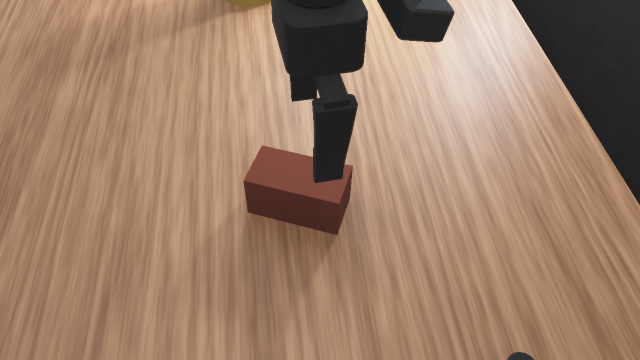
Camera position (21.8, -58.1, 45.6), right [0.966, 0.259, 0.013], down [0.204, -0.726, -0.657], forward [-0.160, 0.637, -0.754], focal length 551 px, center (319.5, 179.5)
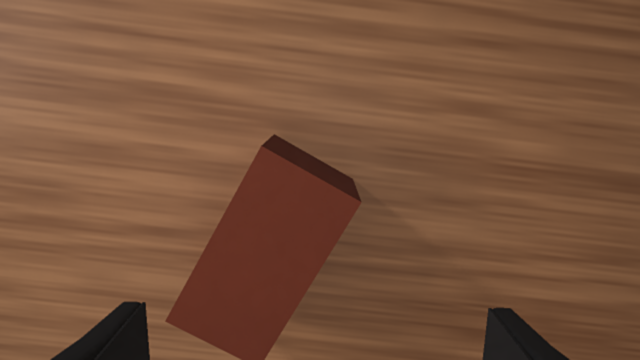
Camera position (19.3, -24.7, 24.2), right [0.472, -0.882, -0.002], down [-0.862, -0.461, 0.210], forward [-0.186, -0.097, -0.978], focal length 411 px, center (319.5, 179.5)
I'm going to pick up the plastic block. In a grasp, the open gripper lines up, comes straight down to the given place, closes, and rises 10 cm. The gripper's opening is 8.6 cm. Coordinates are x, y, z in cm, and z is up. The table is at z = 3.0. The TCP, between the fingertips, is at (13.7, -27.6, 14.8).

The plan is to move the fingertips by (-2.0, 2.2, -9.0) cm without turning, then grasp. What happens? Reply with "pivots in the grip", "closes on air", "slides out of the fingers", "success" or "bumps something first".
success
